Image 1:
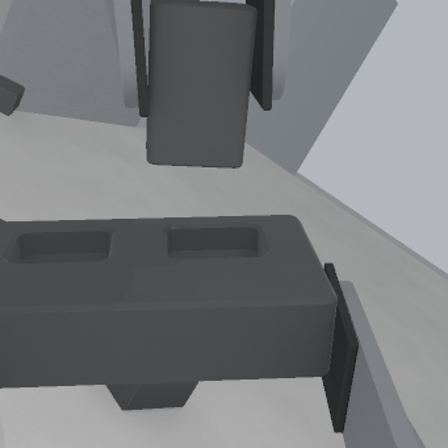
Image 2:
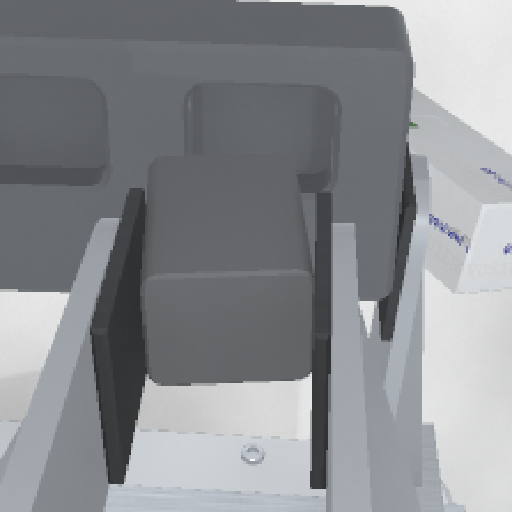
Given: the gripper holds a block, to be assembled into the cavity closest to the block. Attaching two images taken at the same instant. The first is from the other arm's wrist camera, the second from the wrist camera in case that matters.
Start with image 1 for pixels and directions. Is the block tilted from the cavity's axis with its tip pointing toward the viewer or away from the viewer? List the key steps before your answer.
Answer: Tip at (192, 157)
20 mm back along its center line: (199, 43)
If it were straight, that would be at (191, 44)
The difference has a component of 0.6 px away from the viewer
At about 0.84 px/mm, that's 0.6 / 0.84 = 0.7 mm
Its tail end leans asin(0.7 / 20) = 2° that way, so its tip points toward the viewer
=> toward
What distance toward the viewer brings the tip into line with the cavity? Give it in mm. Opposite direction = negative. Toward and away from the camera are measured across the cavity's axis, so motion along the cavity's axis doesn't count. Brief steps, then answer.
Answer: Image 1: tip at (192, 157), cavity at (214, 239)
Image 2: tip at (223, 205), cavity at (261, 142)
Let g be the gap along the axis, d the offset away from image 1's camera, and s the offset to the right in image 1
s ≈ -4.3 mm
In image 1 it looks 15.6 mm out along the axis: 0.92 g + 0.4 d + 0.01 s = 15.6
In image 2 it looks 7.8 mm out along the axis: 0.47 g - 0.88 d + 0.03 s = 7.8
Solving: g = 17.0 mm, d = 0.1 mm
=> 0.1
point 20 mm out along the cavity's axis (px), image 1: (215, 141)
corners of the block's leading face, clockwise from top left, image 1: (145, 145), (233, 149), (243, 169), (146, 165)
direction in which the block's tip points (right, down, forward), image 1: [-0.07, 0.88, 0.47]
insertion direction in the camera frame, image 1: [0.01, 0.86, 0.50]
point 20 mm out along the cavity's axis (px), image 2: (257, 220)
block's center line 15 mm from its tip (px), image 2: (226, 270)
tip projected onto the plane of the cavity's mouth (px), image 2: (230, 139)
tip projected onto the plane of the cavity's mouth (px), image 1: (193, 239)
